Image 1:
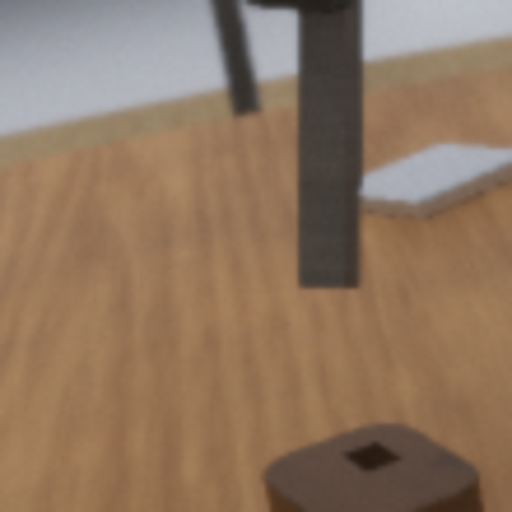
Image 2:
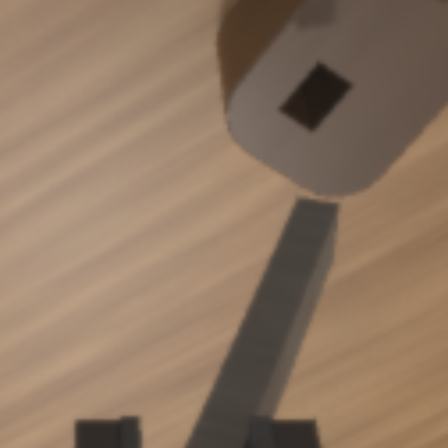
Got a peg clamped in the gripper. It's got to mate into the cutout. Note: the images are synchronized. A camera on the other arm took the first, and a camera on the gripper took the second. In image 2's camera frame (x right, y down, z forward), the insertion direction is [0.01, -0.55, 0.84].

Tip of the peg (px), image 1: x=329, y=287
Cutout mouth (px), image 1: x=372, y=456
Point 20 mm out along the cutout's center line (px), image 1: x=347, y=328
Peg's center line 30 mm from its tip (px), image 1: x=330, y=75
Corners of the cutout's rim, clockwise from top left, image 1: x=341, y=454, x=377, y=441, x=403, y=459, x=367, y=472
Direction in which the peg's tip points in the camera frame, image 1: [-0.01, 0.98, 0.19]
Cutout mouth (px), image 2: x=315, y=97
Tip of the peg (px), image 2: x=316, y=227
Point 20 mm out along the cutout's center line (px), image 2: x=336, y=178
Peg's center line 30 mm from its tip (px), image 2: x=250, y=387
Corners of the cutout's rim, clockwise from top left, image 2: x=318, y=61, x=354, y=85, x=312, y=133, x=277, y=110
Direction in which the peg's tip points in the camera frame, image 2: [0.33, -0.51, 0.79]
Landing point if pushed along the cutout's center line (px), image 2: x=293, y=120
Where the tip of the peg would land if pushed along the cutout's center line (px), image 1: x=360, y=447
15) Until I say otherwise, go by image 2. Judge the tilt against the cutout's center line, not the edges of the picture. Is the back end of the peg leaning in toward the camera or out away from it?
toward
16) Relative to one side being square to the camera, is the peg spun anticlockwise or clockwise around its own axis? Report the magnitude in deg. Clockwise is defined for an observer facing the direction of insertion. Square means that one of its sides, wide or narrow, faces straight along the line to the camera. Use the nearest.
Anticlockwise, 14 degrees
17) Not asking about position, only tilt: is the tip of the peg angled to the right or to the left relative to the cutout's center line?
Right
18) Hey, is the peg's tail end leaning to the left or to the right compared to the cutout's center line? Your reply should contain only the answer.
Left
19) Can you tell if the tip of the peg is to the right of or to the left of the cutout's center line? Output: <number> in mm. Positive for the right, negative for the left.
-3
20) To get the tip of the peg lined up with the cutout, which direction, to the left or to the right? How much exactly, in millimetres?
Right, 3 mm
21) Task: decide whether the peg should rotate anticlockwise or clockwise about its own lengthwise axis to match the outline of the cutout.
Clockwise
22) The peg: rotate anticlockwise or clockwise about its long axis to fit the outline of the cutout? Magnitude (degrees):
Clockwise, 35 degrees
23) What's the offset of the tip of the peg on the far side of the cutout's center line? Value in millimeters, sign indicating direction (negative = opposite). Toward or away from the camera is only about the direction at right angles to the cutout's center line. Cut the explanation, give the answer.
3
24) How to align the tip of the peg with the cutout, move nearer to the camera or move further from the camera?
Nearer
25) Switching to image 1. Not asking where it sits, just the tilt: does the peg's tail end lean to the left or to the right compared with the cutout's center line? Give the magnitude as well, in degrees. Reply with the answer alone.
Right, 11 degrees
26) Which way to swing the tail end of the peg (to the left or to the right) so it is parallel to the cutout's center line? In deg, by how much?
Left, 11 degrees
